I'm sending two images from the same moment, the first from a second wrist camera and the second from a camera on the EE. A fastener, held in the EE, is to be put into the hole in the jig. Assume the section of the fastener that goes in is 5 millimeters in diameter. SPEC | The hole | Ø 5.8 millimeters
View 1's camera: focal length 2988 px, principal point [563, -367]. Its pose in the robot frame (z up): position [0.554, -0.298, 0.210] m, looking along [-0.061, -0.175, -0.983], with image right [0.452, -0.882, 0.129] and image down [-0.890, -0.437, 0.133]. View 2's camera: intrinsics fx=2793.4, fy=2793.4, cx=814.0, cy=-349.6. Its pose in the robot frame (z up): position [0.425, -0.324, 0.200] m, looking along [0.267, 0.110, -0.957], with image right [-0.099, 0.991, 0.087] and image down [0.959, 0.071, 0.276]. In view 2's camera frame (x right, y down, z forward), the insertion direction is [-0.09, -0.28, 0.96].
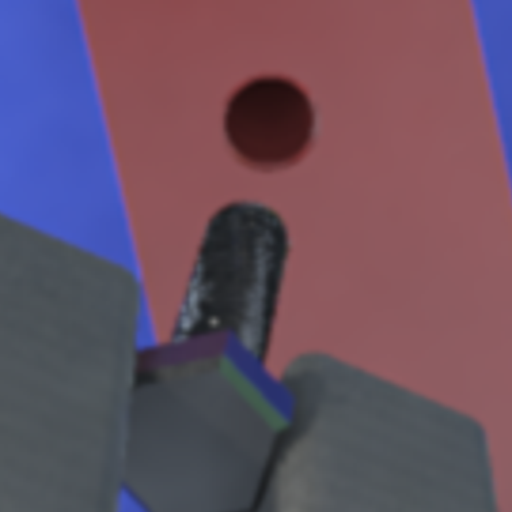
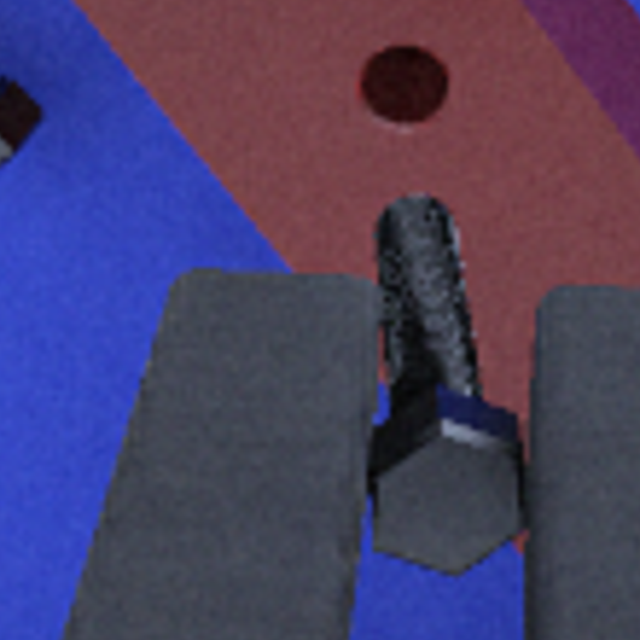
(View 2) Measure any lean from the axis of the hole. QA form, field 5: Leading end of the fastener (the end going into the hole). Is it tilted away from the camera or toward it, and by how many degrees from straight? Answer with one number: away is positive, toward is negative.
2°
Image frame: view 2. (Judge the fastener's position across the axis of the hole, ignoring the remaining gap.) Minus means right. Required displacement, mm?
2 mm
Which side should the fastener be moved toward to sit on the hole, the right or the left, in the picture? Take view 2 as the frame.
left
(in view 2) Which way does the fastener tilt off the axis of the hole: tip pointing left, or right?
left
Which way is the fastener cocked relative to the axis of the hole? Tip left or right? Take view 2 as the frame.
left
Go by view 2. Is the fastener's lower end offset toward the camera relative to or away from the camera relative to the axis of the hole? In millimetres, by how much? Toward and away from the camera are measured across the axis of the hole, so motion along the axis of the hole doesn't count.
1 mm toward
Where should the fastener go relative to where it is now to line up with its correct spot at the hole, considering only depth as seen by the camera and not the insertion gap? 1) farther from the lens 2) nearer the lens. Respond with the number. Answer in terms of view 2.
1
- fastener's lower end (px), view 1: [246, 240]
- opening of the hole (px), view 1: [269, 122]
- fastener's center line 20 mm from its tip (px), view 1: [213, 369]
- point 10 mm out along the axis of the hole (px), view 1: [274, 171]
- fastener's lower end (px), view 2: [414, 230]
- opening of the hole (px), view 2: [404, 88]
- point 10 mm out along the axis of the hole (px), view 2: [396, 155]
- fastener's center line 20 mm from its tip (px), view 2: [436, 400]
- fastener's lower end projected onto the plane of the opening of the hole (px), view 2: [431, 75]
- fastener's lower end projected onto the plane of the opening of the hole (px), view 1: [238, 125]
